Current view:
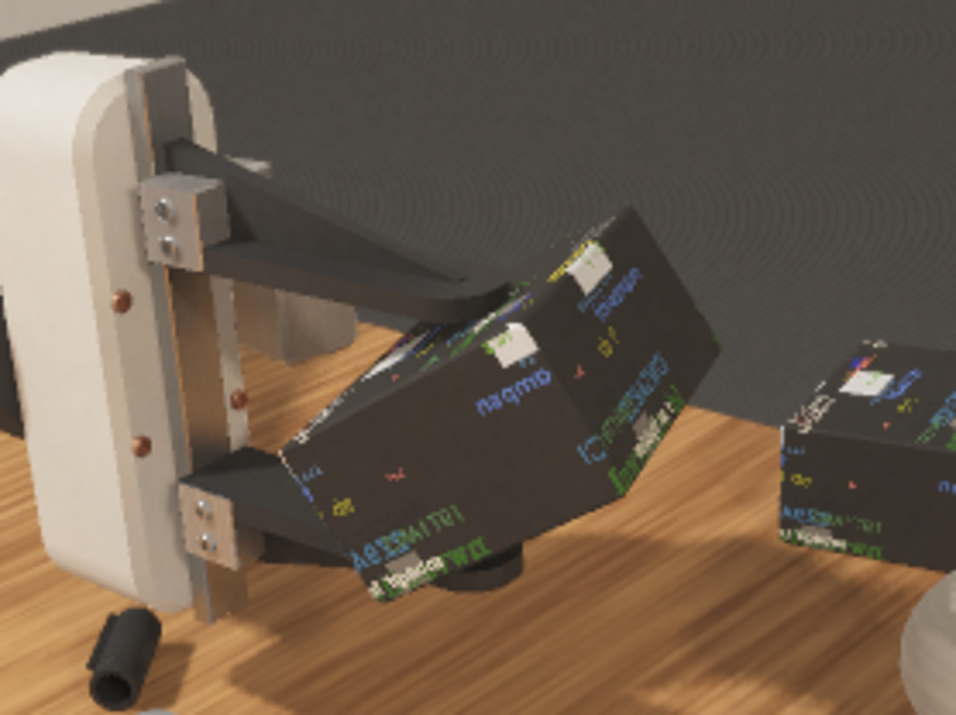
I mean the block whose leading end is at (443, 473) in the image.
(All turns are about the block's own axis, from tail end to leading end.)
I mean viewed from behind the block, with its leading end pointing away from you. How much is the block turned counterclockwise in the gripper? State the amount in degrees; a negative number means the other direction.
-31.4

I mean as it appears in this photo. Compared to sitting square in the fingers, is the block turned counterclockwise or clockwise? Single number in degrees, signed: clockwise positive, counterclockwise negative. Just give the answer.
-31.4

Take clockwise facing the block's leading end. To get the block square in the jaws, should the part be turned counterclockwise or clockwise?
clockwise
